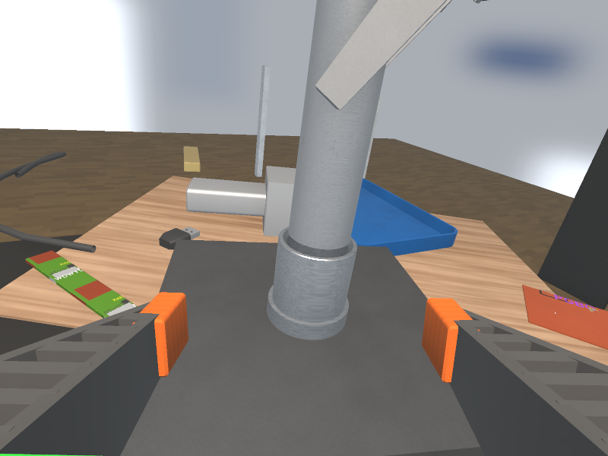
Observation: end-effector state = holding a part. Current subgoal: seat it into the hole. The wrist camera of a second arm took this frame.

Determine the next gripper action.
It's lined up and straight, so guide it straight in.
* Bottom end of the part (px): [319, 234]
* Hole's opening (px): [318, 239]
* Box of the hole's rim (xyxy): [287, 226, 348, 255]
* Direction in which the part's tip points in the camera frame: [-0.13, 0.90, 0.41]
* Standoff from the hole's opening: 2.7 mm
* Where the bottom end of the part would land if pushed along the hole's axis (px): [318, 239]
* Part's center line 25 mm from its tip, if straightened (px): [327, 182]
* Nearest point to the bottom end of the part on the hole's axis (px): [319, 234]
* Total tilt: 1 deg
